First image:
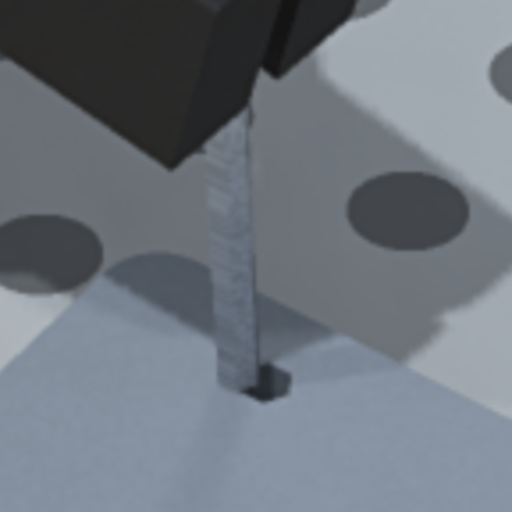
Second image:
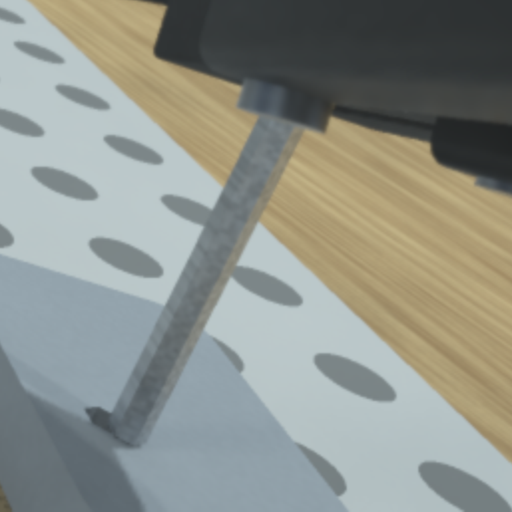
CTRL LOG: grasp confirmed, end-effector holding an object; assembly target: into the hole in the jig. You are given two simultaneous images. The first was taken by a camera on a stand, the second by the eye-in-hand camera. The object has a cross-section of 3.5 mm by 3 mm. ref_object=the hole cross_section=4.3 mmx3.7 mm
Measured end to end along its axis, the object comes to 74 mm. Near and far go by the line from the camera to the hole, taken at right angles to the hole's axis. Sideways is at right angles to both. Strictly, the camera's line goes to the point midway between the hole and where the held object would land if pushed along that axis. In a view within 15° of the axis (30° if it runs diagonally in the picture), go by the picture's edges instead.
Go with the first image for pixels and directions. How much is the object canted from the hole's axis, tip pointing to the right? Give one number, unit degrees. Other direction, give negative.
-1
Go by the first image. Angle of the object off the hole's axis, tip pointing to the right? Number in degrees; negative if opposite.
-1
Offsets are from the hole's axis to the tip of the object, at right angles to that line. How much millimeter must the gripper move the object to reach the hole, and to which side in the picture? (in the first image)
2.0 mm to the right
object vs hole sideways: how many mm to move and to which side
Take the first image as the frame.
2.0 mm, right
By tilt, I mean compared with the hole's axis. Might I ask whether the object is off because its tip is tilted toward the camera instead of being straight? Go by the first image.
Yes
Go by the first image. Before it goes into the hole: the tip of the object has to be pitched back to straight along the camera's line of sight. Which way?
Away from the lens
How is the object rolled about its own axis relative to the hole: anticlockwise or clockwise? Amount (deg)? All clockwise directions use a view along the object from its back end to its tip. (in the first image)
clockwise, 1°
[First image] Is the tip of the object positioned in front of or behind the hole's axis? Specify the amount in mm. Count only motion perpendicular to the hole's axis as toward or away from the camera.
behind, 0.6 mm
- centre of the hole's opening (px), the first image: [266, 383]
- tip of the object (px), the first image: [239, 377]
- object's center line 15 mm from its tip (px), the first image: [231, 230]
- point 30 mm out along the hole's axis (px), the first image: [245, 91]
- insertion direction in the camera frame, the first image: [0.09, 0.73, 0.68]
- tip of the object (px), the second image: [125, 435]
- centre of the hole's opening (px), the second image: [107, 421]
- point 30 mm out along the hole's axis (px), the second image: [275, 105]
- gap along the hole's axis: 0.2 mm
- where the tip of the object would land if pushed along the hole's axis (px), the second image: [124, 437]
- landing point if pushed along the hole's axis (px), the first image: [239, 379]
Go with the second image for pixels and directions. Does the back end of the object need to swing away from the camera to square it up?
Yes
